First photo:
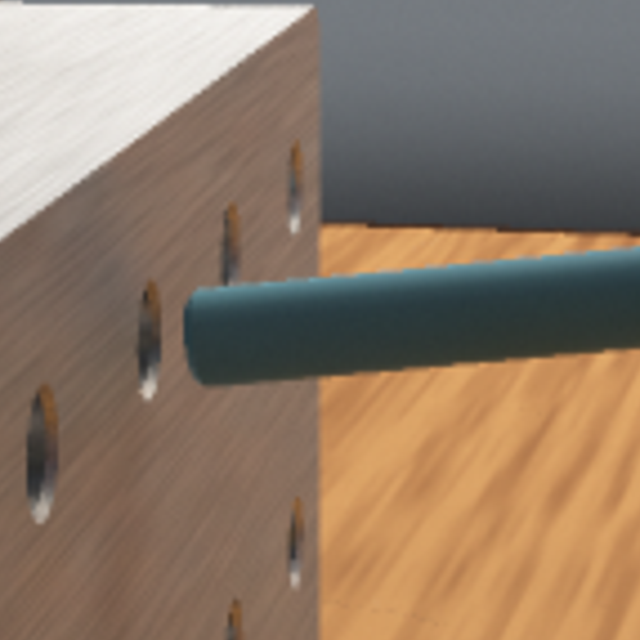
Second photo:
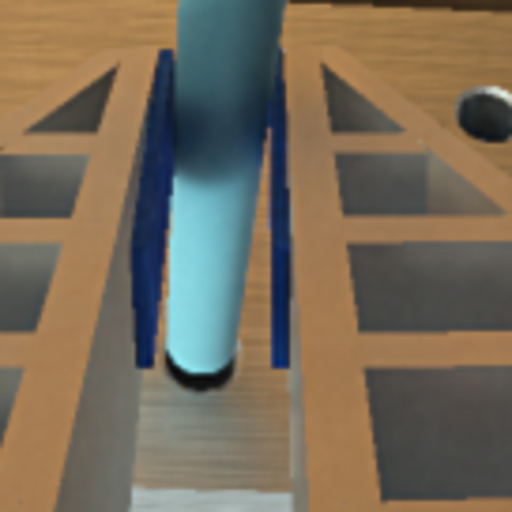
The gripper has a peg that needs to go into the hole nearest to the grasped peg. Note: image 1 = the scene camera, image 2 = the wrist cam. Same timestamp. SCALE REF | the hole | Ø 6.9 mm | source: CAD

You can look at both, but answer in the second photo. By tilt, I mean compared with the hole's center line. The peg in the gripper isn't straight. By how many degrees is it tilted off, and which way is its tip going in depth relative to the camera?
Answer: 7°, tip away from the camera
